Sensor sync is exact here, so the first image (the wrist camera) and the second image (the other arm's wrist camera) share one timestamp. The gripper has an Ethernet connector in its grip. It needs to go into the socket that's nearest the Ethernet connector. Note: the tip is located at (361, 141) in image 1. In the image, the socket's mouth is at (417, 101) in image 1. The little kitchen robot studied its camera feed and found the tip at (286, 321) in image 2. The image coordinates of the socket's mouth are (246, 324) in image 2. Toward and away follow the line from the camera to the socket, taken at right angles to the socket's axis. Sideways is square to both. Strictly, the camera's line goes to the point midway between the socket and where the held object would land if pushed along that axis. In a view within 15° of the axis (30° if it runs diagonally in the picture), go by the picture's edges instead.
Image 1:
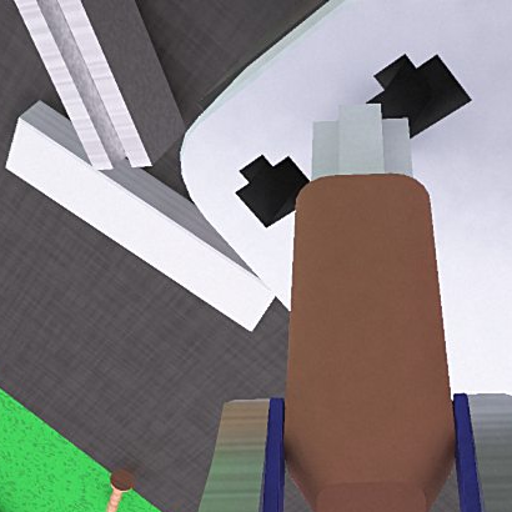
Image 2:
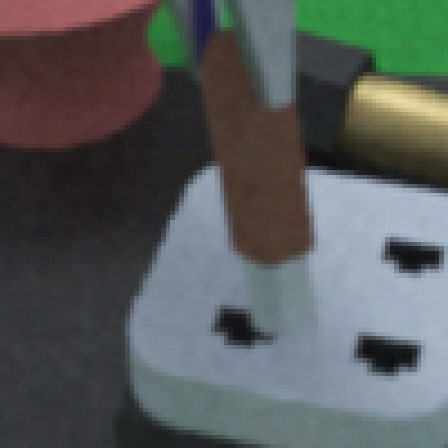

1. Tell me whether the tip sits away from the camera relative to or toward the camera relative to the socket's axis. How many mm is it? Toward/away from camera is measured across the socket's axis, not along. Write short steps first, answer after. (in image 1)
Image 1: tip at (361, 141), socket at (417, 101)
Image 2: tip at (286, 321), socket at (246, 324)
Let g be the gap along the axis, d the offset away from image 1's camera, and s the offset to the right in image 1
s ≈ -3.0 mm
In image 1 it looks 7.9 mm out along the axis: 0.54 g + 0.84 d + 0.02 s = 7.9
In image 2 it looks 7.3 mm across the axis (right is positive): 1.0 d - 0.06 s = 7.3
Solving: g = 3.7 mm, d = 7.1 mm
So: Away, 7.1 mm
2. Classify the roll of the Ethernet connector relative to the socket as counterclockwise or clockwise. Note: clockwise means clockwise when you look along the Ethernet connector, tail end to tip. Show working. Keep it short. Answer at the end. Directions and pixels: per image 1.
Across its tip, its midline runs from (314, 143) to (407, 139)
Matched to the socket, that would run from (327, 167) to (396, 113)
So it's rolled about 41° clockwise
So: Clockwise
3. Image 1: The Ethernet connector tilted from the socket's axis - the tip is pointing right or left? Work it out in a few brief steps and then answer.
Tip at (361, 141)
50 mm back along its center line: (369, 460)
If it were straight, that would be at (168, 414)
The difference has a component of 190.1 px right
At about 11.12 px/mm, that's 190.1 / 11.12 = 17.1 mm
Its tail end leans asin(17.1 / 50) = 20° that way, so its tip points left
So: Left
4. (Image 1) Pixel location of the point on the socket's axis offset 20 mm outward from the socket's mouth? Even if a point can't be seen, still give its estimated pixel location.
(360, 187)
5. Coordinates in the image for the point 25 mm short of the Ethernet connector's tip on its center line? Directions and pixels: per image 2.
(265, 196)
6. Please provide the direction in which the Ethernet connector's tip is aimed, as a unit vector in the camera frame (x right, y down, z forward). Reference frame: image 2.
[0.16, 0.91, 0.39]
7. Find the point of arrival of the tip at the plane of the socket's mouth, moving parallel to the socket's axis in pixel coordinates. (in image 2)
(285, 334)
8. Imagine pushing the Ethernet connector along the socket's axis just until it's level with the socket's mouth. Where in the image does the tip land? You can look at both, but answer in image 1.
(370, 127)
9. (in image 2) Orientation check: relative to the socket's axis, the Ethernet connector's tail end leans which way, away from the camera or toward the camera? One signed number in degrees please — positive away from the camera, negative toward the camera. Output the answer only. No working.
20
